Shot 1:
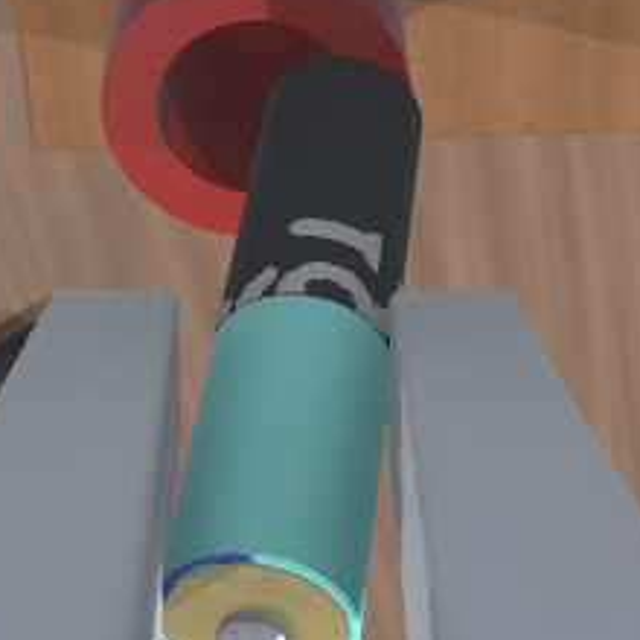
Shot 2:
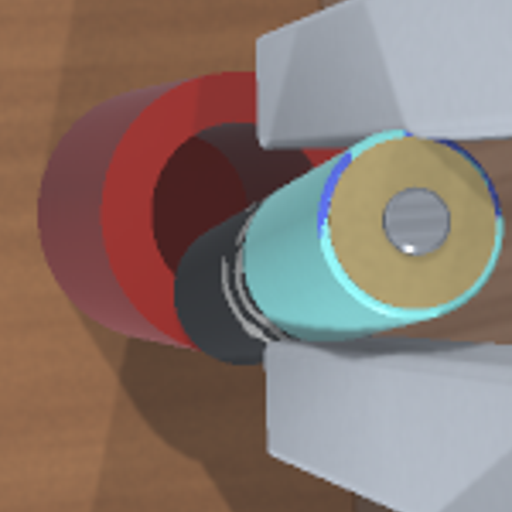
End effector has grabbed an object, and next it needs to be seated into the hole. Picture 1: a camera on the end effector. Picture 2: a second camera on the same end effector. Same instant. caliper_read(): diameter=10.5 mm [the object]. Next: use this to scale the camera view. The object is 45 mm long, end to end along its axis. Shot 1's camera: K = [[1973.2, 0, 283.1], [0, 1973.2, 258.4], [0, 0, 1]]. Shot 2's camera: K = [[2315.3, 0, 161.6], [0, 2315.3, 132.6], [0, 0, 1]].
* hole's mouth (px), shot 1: (256, 109)
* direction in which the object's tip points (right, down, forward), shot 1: [0.12, -0.63, 0.76]
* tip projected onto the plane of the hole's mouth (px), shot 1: (343, 111)
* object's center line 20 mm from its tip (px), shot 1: (310, 314)
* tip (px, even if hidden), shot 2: (243, 293)
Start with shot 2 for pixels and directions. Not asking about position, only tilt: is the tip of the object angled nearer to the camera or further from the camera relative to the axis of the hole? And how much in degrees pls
further, 5°
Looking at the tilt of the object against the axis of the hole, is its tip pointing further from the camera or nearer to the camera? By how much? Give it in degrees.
further, 5°
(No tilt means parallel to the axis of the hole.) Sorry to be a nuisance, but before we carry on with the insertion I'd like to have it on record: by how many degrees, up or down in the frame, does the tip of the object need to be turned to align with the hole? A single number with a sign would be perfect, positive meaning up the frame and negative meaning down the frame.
+7°
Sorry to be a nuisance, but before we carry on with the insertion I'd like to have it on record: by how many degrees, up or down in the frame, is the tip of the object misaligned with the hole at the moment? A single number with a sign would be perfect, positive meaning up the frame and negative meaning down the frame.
-7°
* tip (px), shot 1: (344, 117)
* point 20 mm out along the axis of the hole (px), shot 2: (328, 213)
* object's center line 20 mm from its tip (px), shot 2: (308, 266)
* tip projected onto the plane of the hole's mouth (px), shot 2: (239, 293)
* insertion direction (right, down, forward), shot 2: [-0.26, 0.03, 0.97]
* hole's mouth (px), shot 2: (239, 213)
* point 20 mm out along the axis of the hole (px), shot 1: (252, 285)
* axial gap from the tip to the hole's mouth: 1 mm
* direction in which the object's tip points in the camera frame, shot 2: [-0.18, 0.16, 0.97]
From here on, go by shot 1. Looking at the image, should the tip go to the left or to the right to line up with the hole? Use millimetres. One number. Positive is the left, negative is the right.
6
